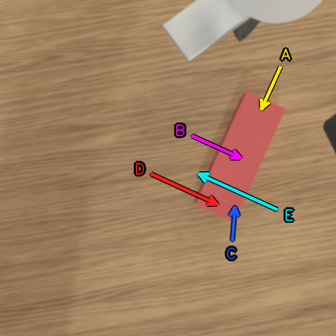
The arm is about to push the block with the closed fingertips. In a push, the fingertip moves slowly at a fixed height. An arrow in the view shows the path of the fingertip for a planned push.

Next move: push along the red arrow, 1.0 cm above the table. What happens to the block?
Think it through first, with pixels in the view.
The push goes from (151, 174) to (216, 203).
In the view, it goes mostly right.
The center of mass is at (237, 156).
The push's line passes below the center of mass.
Pushing right, below the center of mass, turns it counterclockwise.
Answer: It slides, and turns counterclockwise by about 20° (seen from above).
